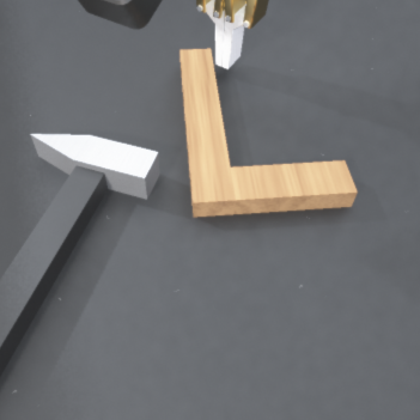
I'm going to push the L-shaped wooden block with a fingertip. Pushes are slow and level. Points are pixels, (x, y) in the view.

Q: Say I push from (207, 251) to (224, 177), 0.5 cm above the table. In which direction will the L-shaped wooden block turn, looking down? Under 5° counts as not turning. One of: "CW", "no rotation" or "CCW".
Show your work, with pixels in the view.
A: In the view, it goes mostly up.
The center of mass is at (229, 140).
The push's line passes through the center of mass.
Pushing up, through the center of mass, slides it with almost no turn.
Answer: no rotation
